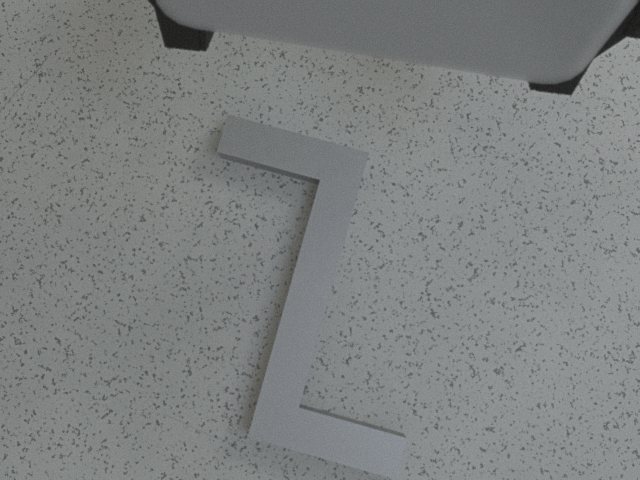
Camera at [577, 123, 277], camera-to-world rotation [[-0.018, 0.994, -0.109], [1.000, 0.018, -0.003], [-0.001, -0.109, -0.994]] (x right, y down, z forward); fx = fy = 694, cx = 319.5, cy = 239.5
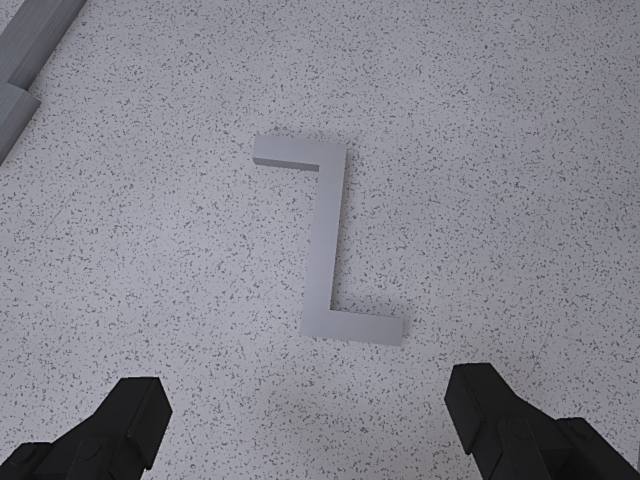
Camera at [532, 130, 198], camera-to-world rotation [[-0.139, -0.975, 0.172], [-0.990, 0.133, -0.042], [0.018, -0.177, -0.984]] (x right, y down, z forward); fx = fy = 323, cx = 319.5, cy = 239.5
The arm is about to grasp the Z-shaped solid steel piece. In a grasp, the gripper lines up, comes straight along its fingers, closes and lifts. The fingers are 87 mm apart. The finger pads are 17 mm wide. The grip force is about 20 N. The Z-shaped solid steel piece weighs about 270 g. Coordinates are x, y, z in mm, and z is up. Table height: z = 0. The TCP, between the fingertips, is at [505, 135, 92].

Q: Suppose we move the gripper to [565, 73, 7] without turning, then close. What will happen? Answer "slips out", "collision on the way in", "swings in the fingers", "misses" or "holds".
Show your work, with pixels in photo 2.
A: Open fingertips: [328, 232] and [470, 227]
Their height above the table: 7 mm
Way in: a finger hits the Z-shaped solid steel piece at [311, 255].
Answer: collision on the way in

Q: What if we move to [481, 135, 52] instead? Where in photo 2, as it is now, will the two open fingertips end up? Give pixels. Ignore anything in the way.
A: [213, 426] and [421, 417]

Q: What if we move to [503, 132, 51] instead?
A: [216, 370] and [417, 361]
